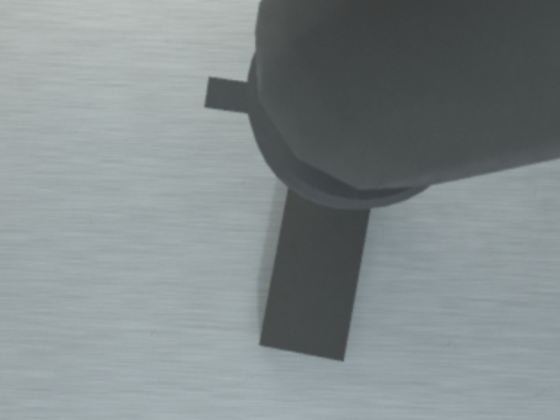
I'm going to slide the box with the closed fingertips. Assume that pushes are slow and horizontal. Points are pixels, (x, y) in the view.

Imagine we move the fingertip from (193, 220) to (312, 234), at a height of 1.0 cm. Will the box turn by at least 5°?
Yes.
